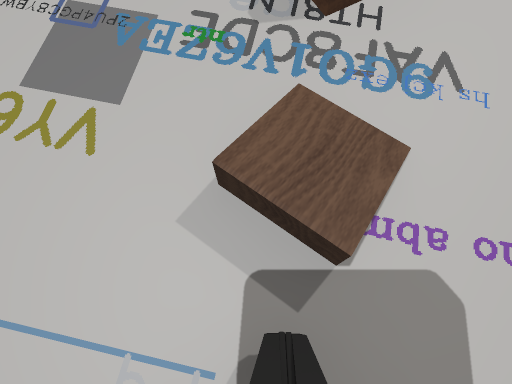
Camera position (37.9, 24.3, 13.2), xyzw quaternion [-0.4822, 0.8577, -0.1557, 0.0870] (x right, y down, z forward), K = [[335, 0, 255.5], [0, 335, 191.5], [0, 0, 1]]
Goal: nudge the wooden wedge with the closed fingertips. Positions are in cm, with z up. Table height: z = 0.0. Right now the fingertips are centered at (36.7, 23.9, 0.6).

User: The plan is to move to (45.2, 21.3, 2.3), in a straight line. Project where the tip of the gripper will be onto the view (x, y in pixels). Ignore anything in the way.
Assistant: (224, 102)

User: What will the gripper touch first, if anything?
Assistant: The wooden wedge
